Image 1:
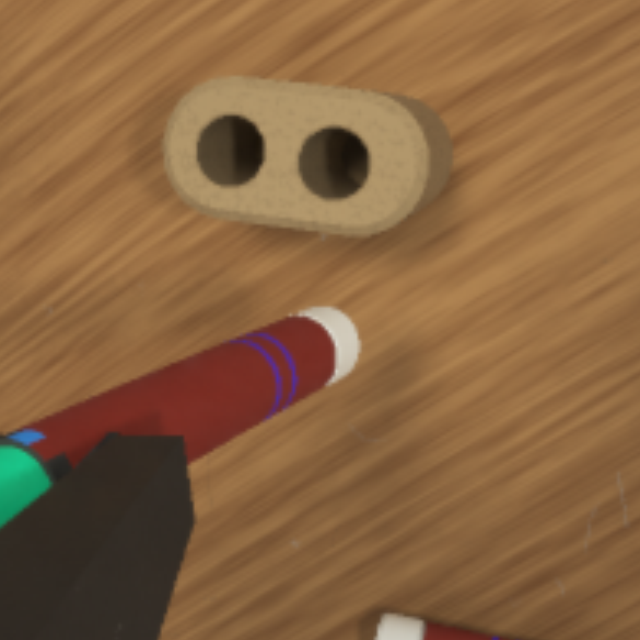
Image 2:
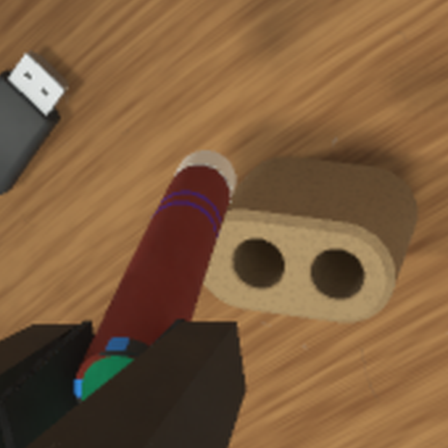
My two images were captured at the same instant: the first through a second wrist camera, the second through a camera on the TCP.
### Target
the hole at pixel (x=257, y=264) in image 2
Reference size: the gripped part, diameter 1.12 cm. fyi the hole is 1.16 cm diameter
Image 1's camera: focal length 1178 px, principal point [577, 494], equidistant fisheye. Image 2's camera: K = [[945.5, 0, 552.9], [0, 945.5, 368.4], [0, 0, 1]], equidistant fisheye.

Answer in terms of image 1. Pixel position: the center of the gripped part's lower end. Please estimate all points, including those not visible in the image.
[326, 342]
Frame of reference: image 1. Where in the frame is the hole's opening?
[333, 163]
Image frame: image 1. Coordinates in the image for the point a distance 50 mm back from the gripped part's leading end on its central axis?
[150, 428]
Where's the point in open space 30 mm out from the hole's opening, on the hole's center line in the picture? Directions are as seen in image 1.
[287, 173]
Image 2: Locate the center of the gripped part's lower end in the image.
[206, 177]
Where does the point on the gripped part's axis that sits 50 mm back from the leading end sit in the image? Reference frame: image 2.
[157, 296]
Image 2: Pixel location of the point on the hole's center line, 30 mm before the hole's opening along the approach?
[214, 332]
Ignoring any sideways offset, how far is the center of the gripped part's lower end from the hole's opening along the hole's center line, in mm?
17.3 mm
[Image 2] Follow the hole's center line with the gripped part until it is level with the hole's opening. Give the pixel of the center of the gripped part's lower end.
[235, 149]
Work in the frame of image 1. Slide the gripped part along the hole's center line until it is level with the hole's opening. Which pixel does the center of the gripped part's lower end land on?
[348, 322]
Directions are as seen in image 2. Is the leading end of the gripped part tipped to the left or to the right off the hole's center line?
left
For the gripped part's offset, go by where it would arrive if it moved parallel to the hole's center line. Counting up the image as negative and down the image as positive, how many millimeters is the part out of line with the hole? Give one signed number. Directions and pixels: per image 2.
-25.4 mm
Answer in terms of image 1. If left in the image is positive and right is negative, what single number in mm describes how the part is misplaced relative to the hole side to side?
-1.6 mm
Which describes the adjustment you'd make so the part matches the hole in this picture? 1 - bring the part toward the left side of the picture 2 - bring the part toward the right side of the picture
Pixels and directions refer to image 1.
1
